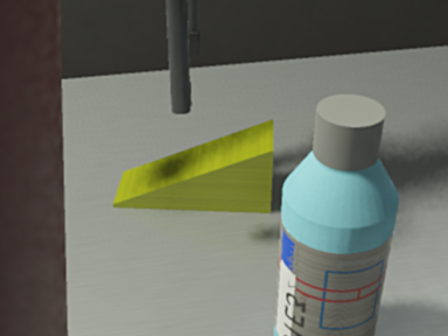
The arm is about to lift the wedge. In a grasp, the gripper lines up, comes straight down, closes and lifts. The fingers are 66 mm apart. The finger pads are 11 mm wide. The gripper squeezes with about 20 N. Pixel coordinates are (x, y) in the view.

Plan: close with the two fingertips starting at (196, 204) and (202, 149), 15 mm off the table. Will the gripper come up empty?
No.
